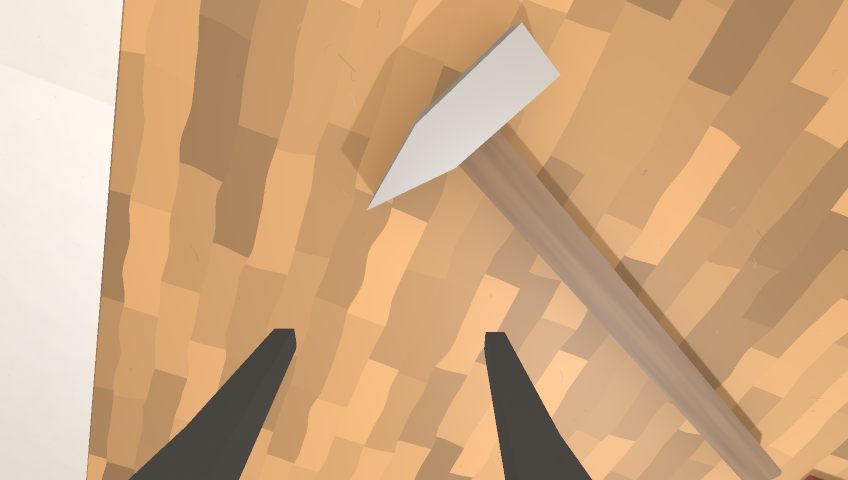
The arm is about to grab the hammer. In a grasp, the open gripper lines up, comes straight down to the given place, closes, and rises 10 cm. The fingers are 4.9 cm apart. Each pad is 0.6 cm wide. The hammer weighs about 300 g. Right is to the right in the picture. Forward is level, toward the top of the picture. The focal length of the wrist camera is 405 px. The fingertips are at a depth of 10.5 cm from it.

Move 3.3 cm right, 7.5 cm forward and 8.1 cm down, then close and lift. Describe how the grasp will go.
It slips out as the fingers close.

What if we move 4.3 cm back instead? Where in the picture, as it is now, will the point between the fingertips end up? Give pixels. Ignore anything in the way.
[394, 456]

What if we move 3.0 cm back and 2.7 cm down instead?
[400, 360]

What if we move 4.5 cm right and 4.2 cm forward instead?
[594, 181]

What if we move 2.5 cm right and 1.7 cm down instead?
[481, 304]
